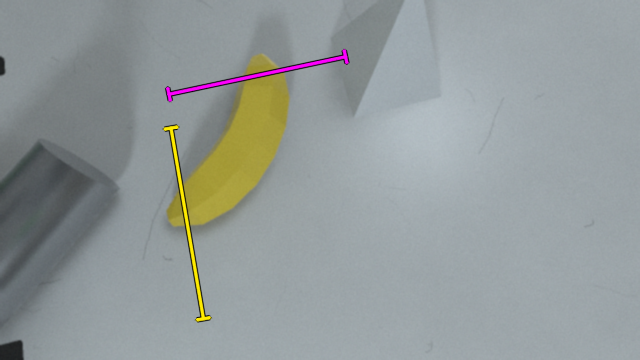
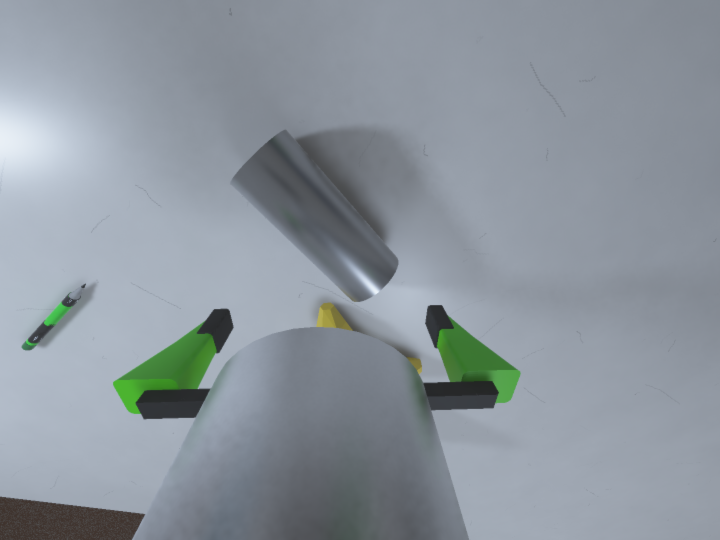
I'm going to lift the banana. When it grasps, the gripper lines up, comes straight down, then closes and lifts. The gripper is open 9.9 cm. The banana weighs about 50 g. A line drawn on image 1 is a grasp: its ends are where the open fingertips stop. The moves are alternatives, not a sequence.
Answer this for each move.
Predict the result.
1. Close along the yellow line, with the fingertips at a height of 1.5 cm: It slips out of the fingers as they lift.
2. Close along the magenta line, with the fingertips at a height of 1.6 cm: A finger hits the pyramid on the way in.
